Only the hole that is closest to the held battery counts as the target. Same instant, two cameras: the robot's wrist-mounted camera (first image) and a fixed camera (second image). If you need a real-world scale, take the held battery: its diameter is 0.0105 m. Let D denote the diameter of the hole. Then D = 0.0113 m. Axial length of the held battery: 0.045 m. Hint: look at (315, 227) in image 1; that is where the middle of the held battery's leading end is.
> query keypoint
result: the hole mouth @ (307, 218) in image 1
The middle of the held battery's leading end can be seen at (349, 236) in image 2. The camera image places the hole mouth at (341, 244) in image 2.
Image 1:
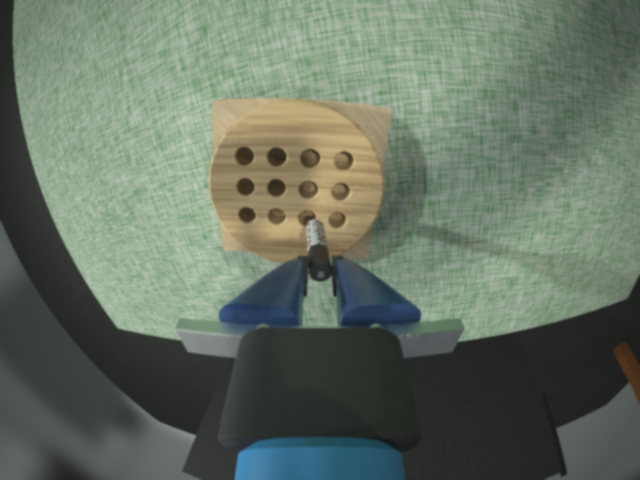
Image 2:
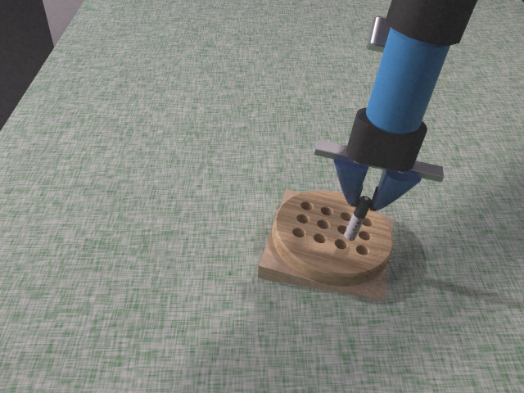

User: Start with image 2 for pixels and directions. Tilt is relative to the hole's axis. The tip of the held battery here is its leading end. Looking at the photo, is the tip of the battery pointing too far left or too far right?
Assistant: It's pointing too far left.
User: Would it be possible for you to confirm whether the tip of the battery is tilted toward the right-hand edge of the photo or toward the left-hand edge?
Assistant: It is tilted toward the left-hand edge.
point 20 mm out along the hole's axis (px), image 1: (305, 234)
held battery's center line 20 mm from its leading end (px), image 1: (317, 245)
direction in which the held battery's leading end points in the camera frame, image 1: [-0.07, -0.52, 0.85]
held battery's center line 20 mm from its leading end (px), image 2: (356, 220)
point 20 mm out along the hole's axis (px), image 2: (346, 227)
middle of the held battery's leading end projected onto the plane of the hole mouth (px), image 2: (346, 245)
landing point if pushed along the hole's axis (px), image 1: (315, 218)
